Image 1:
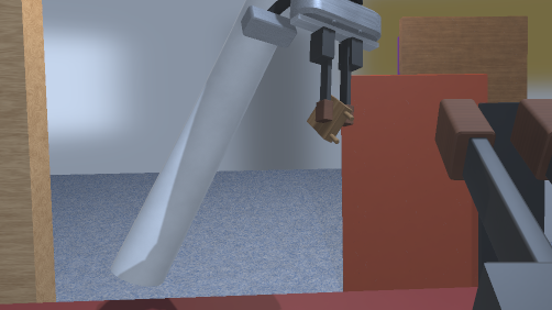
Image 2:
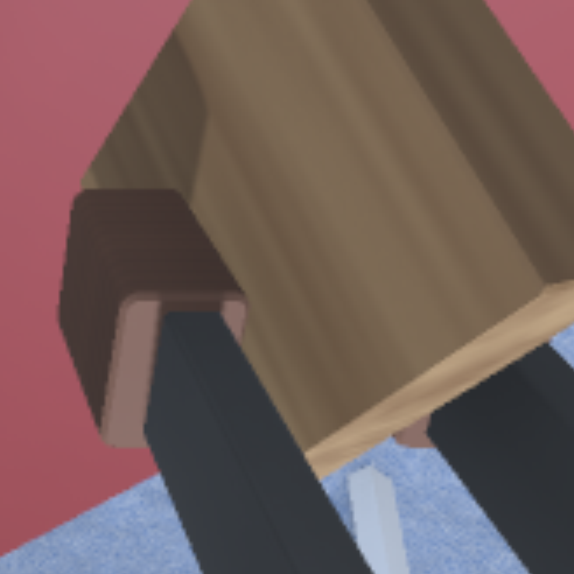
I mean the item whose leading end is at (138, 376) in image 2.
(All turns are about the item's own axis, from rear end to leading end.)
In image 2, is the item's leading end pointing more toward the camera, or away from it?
Away

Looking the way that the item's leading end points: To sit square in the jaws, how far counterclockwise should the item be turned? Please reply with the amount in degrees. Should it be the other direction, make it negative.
-15

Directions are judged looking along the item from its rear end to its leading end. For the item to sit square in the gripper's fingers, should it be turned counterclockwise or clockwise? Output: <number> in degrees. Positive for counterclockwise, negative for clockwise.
-15

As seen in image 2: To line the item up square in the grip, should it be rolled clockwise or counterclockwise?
Clockwise

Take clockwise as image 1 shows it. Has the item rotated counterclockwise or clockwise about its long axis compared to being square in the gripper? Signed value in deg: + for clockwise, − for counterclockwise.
+15
